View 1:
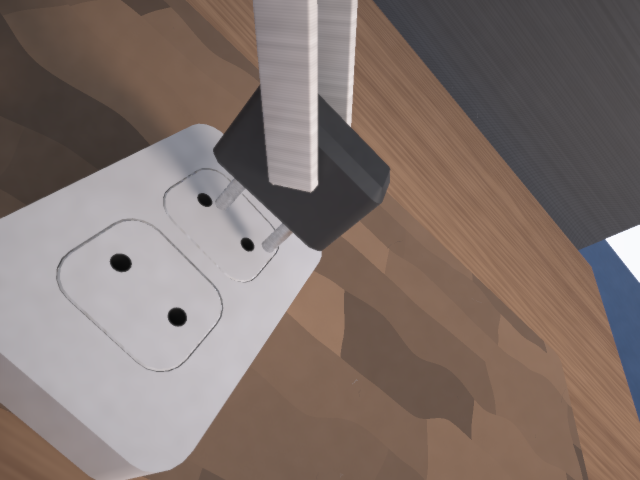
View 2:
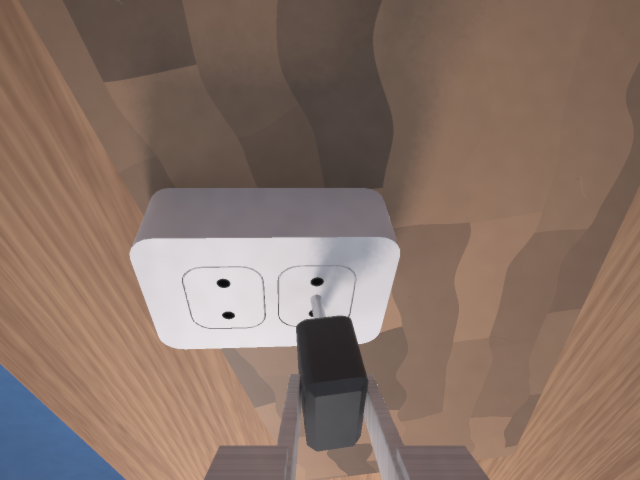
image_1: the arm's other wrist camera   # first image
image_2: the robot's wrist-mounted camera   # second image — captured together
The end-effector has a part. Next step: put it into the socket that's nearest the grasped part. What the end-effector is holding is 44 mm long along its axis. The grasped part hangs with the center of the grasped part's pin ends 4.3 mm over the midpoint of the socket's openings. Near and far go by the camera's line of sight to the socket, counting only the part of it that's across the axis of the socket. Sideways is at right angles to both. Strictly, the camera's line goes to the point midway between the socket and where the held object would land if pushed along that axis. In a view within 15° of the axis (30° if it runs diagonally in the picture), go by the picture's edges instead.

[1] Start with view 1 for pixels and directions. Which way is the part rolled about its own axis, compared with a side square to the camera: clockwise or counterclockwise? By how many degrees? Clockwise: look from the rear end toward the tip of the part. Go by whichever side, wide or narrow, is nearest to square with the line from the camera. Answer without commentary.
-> 1.1 degrees counterclockwise
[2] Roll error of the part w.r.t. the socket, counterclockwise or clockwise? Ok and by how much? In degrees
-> 2.7 degrees counterclockwise
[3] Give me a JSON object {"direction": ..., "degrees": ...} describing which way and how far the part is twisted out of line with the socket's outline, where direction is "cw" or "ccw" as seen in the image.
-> {"direction": "ccw", "degrees": 2.7}
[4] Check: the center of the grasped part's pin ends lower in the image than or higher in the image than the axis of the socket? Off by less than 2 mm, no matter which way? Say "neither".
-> lower
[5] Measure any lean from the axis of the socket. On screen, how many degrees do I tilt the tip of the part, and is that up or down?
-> 3.1°, up
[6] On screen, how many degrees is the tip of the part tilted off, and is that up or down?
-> 3.1°, down
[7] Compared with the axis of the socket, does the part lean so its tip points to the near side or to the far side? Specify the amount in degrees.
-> 4.4 degrees to the near side
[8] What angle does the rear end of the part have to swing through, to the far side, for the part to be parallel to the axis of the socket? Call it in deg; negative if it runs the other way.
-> -4.4
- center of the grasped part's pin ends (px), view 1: [243, 226]
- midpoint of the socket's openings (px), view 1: [226, 222]
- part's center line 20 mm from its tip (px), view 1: [281, 187]
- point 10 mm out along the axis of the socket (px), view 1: [243, 206]
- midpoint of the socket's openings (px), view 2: [315, 298]
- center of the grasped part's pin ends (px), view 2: [315, 314]
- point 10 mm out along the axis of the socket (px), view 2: [317, 319]
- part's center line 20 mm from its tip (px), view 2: [324, 357]
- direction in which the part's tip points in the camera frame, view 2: [-0.14, -0.63, 0.77]
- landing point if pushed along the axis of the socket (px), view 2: [315, 305]
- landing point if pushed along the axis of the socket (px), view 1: [236, 233]
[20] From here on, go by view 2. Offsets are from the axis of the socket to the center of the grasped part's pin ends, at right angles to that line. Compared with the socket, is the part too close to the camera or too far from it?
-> Too far
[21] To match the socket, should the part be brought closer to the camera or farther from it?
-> Closer
